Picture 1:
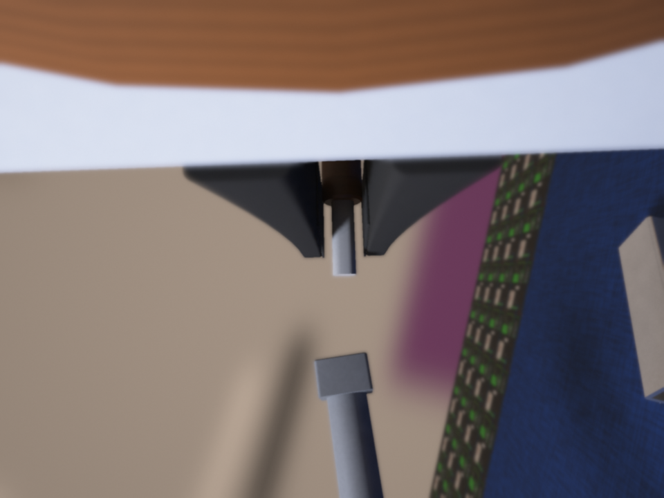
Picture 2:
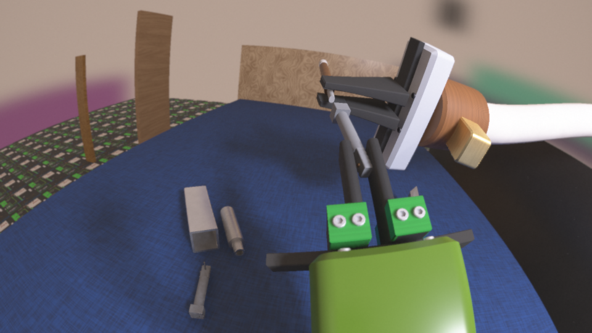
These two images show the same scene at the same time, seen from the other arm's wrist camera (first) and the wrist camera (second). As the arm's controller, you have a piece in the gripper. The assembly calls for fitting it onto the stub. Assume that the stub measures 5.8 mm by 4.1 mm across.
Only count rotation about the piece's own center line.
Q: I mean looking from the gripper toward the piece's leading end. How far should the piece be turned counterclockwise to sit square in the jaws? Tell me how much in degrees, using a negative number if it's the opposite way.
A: 15
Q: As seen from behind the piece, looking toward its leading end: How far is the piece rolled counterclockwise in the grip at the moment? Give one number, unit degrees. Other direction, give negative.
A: -15
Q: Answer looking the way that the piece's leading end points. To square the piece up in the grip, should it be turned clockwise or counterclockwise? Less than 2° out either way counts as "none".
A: Counterclockwise
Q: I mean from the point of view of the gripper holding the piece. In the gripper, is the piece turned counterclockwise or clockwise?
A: Clockwise
